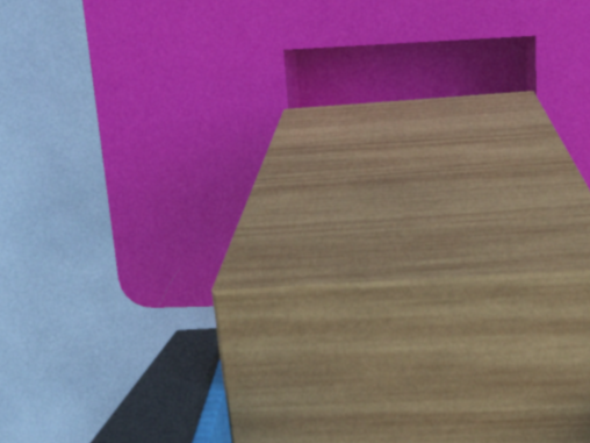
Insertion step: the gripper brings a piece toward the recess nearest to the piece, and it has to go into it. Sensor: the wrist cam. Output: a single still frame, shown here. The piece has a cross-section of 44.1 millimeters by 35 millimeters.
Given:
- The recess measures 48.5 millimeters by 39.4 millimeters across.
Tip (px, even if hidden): (413, 192)
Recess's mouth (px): (412, 141)
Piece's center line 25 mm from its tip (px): (416, 243)
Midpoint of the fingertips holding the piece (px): (423, 350)
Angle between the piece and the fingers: 0 deg
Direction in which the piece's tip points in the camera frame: [0.08, -0.28, 0.96]
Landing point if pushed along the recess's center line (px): (413, 165)

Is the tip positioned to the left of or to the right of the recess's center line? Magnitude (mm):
0.4 mm right

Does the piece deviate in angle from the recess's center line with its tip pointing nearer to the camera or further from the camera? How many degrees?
1 deg nearer

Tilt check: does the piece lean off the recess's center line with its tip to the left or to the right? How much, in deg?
1 deg left

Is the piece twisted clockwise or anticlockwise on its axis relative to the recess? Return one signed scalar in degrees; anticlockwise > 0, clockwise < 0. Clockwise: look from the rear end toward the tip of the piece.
1

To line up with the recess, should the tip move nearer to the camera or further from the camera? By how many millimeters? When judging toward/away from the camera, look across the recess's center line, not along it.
4.9 mm nearer

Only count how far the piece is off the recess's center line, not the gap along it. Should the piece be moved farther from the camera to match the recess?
No
